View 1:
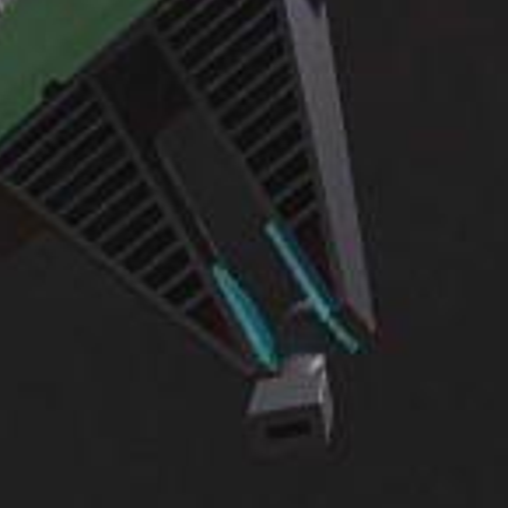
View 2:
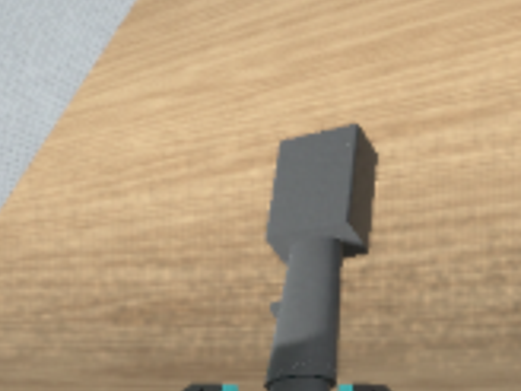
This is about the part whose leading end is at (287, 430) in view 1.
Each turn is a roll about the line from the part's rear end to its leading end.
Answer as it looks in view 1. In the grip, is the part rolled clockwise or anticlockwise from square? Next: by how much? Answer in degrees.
26° clockwise
